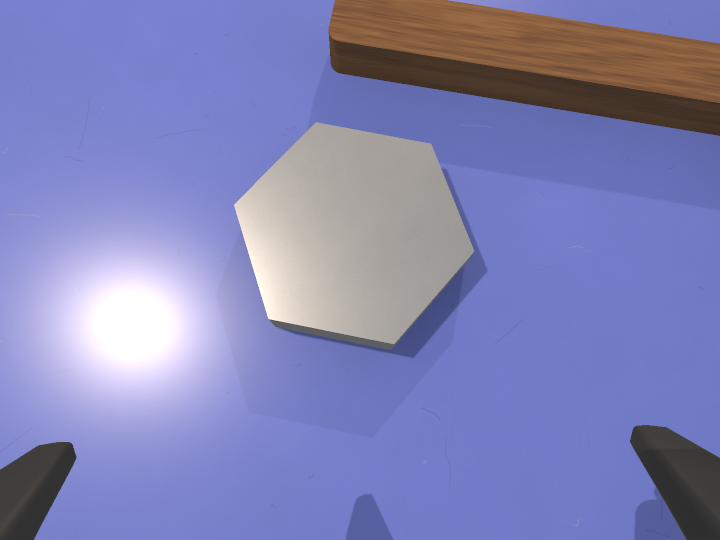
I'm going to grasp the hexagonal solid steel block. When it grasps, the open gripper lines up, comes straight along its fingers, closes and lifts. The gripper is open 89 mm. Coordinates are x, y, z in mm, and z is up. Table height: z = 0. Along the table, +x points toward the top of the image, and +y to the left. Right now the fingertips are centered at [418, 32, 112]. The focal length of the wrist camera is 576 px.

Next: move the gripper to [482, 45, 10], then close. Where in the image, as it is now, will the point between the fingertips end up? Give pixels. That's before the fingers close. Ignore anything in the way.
[319, 244]

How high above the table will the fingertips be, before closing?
10 mm

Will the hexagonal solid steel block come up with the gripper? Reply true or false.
false

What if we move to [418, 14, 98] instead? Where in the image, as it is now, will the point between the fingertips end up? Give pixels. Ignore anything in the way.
[452, 439]

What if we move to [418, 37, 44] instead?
[335, 431]

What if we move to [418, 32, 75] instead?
[354, 435]

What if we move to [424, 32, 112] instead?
[355, 403]
